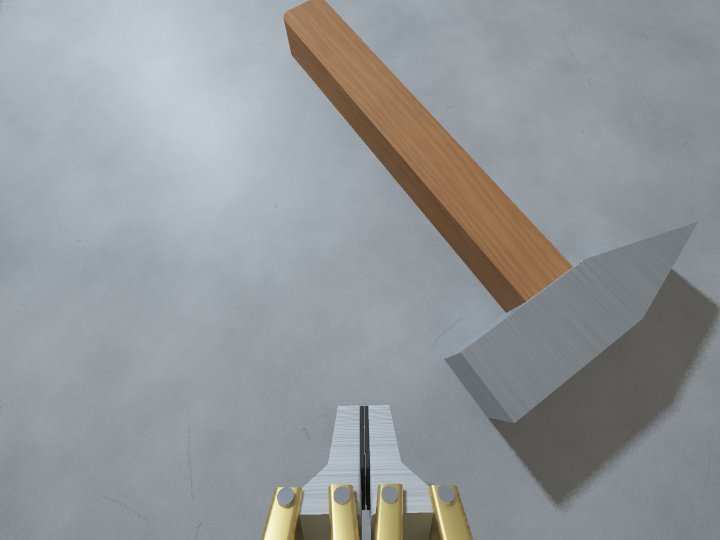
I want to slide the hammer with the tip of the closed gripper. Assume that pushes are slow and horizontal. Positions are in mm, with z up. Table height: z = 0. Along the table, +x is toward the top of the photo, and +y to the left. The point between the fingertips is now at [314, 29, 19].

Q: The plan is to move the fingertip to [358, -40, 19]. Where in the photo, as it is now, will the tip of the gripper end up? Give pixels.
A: [535, 308]

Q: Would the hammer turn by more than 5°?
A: No

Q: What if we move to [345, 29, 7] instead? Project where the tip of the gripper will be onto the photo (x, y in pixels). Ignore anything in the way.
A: [364, 346]

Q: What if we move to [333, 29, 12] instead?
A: [364, 374]

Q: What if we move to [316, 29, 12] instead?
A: [364, 421]
